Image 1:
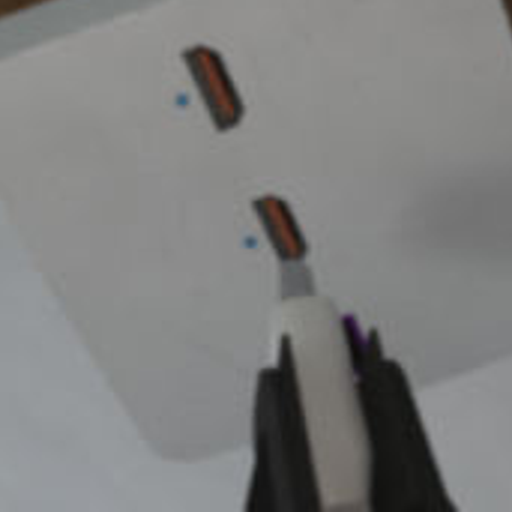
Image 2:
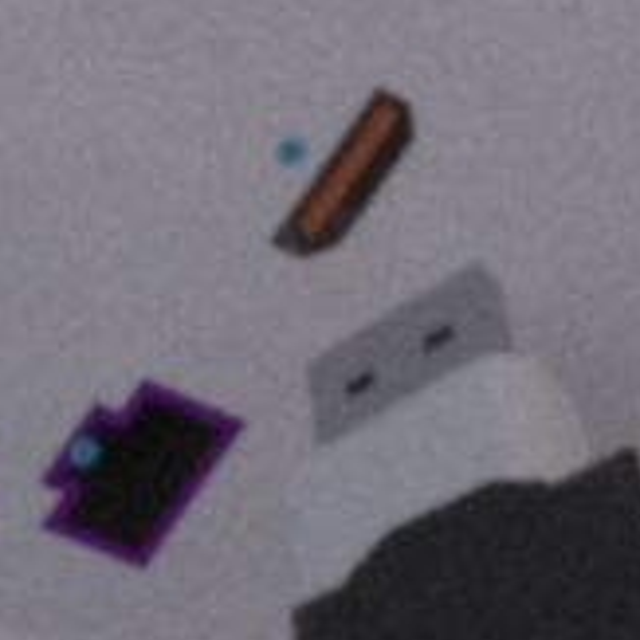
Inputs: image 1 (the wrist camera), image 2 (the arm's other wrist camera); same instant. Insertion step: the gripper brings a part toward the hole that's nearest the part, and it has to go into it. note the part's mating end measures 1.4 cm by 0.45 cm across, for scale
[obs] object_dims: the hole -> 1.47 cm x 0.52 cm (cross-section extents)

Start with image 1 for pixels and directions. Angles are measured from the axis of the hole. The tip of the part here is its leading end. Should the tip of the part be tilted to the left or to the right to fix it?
The tip should be tilted to the right.

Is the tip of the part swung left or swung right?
It's swung left.

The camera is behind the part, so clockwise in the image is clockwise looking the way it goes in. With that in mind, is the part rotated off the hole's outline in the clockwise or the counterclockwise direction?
It's rotated off in the clockwise direction.

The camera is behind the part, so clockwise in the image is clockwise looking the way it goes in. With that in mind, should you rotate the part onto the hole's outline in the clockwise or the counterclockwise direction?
Rotate it in the counterclockwise direction.

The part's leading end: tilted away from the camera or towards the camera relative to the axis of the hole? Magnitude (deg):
towards, 10°
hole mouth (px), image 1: (282, 230)
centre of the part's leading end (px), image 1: (293, 290)
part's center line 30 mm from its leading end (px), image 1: (327, 458)
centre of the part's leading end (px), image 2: (409, 326)
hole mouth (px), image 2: (350, 178)
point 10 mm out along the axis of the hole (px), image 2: (384, 269)
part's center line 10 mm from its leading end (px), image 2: (433, 457)
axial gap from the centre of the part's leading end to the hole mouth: 16 mm
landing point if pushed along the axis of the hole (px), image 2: (353, 179)
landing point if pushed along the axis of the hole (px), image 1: (284, 230)
